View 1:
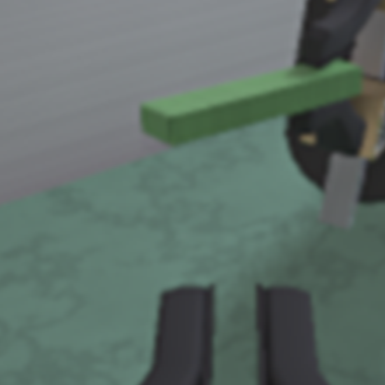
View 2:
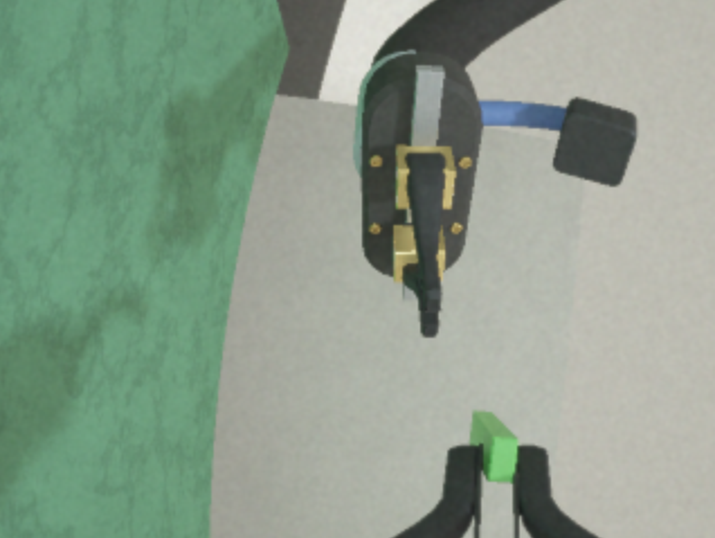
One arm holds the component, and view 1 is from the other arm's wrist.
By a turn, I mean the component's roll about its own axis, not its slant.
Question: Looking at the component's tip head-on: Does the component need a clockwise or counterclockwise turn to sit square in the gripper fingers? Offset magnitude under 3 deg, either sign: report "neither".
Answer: Clockwise
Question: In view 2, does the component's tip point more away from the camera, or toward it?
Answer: Away
